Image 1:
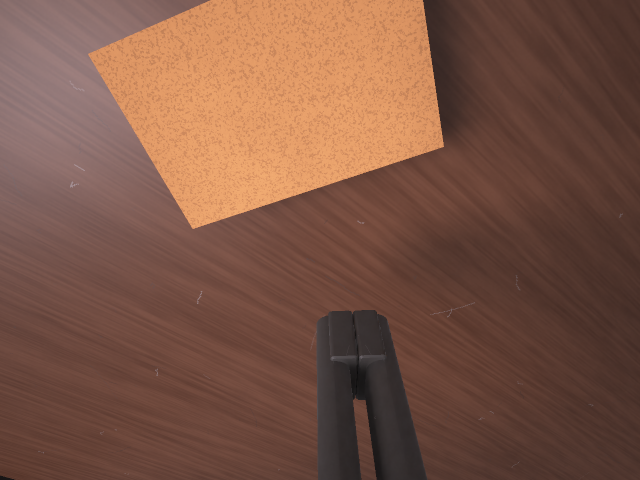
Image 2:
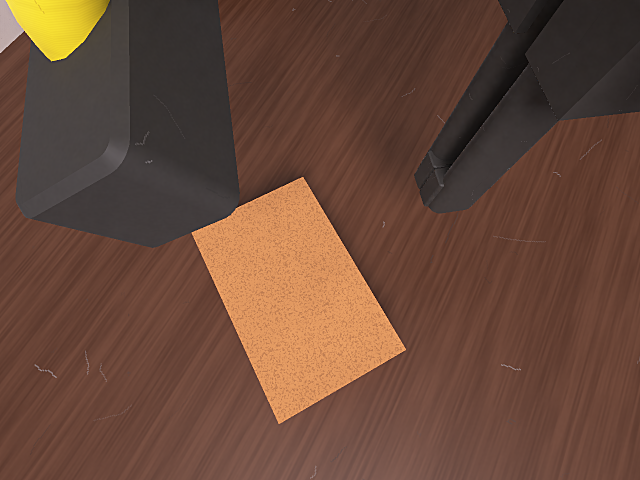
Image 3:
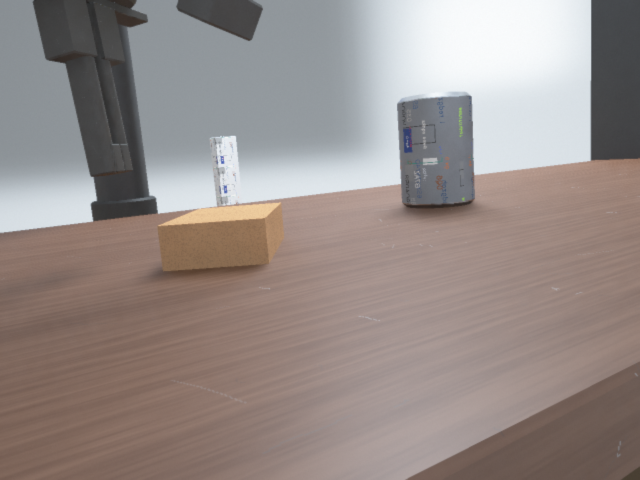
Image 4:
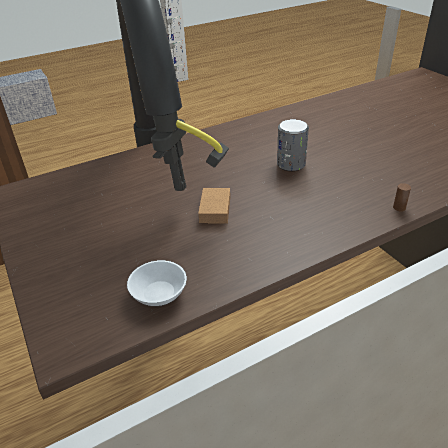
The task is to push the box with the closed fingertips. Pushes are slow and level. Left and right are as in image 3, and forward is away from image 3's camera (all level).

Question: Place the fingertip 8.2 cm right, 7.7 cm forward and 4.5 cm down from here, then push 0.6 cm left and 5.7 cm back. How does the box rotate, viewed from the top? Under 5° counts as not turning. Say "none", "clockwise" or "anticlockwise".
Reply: none
